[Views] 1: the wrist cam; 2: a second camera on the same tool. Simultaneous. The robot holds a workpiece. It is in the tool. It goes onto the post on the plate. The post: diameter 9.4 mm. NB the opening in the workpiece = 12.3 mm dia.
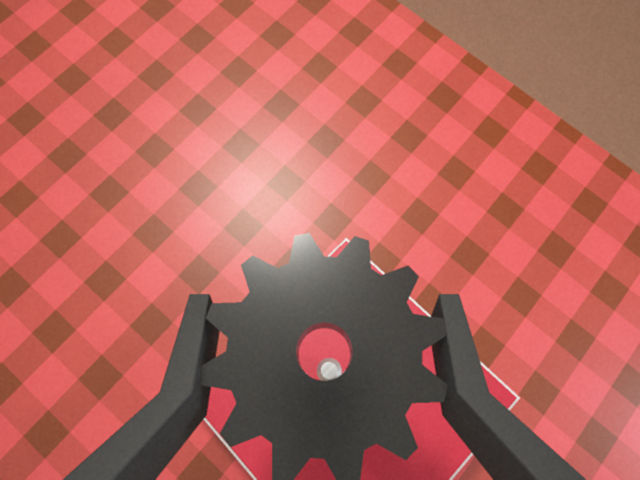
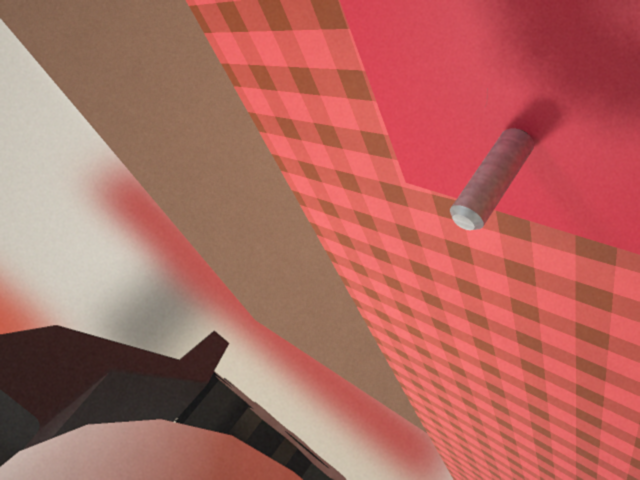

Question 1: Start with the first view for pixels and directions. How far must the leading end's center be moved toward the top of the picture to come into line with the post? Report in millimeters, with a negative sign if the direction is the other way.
0.0
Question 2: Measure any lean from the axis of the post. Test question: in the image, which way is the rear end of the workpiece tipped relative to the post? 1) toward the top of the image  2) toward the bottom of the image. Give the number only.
2
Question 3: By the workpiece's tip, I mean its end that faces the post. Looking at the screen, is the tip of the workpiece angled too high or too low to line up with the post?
Too high
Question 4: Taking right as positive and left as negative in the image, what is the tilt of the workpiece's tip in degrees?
-2.4°
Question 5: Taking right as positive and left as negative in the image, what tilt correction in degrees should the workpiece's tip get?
2.4°
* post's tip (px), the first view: (328, 370)
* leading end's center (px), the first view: (324, 354)
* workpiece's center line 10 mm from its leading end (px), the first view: (324, 351)
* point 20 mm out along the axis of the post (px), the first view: (327, 366)
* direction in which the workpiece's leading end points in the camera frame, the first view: [0.00, 0.30, 0.95]
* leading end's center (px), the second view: (306, 449)
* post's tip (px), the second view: (463, 222)
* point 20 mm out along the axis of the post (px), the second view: (422, 284)
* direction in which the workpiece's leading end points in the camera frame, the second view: [0.61, -0.73, 0.32]
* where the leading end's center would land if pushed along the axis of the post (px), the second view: (460, 220)
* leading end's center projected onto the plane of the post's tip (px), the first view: (331, 370)
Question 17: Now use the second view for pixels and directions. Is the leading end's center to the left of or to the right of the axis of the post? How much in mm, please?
0.9 mm left
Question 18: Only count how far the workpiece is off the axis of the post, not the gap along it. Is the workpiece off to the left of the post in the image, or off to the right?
It's off to the left.
